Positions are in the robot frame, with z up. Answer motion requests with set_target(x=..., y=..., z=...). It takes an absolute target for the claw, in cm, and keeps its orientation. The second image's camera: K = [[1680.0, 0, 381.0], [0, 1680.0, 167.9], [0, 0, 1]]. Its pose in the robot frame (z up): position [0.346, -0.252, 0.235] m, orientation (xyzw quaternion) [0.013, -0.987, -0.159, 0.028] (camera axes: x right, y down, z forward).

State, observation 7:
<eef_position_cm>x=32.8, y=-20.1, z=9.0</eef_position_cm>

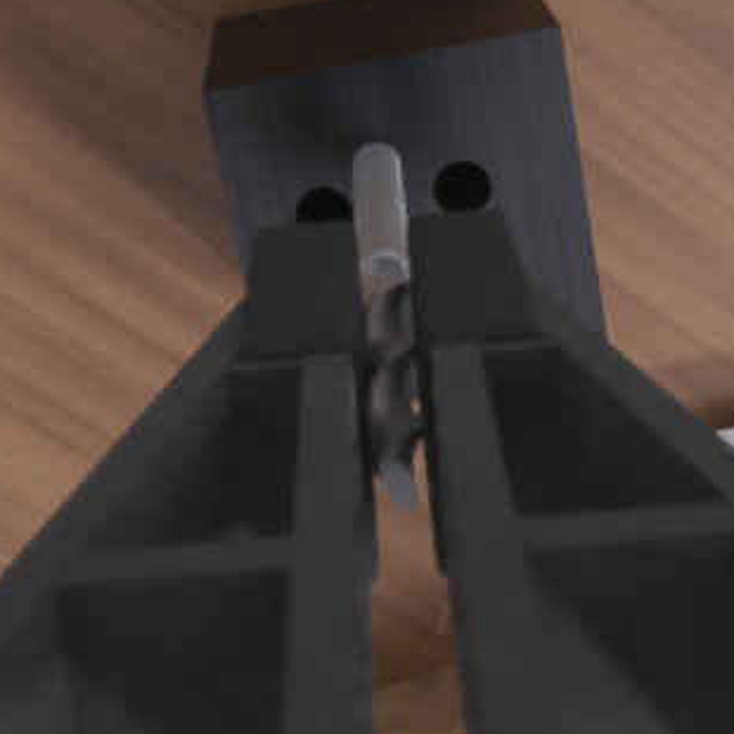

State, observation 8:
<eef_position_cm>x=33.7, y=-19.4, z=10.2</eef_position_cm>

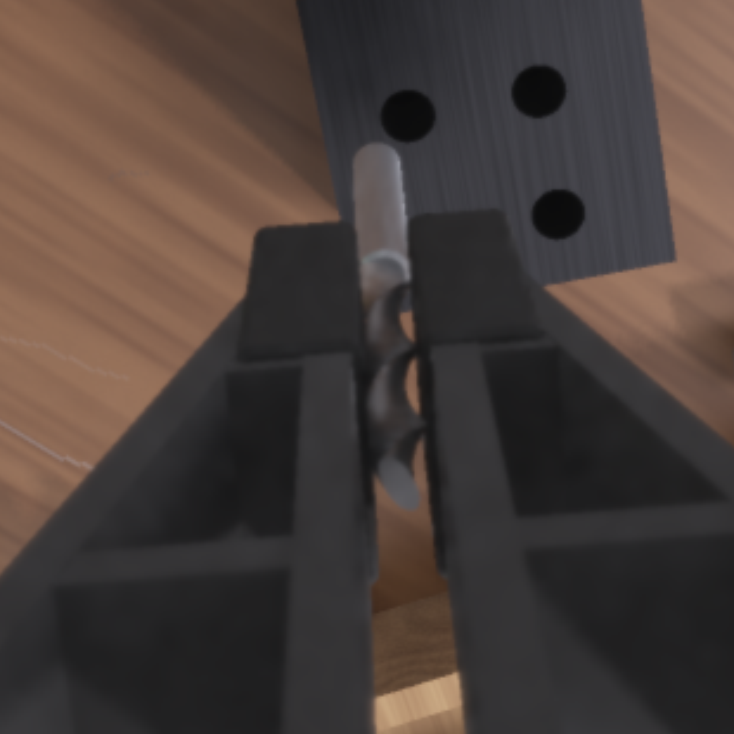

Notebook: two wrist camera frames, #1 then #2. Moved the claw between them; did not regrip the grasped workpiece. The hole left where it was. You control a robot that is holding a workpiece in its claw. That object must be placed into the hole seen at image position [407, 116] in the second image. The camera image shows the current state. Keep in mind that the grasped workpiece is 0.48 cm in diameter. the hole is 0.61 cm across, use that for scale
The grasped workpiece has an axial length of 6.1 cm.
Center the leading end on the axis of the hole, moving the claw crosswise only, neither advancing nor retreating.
set_target(x=33.3, y=-19.5, z=10.2)
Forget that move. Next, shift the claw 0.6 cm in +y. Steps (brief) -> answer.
Now at x=33.7, y=-19.4, z=10.2
Move by x=0.0, y=0.6, z=0.0
x: 33.7 + 0.0 = 33.7
y: -19.4 + 0.6 = -18.8
z: 10.2 + 0.0 = 10.2
Final answer: set_target(x=33.7, y=-18.8, z=10.2)
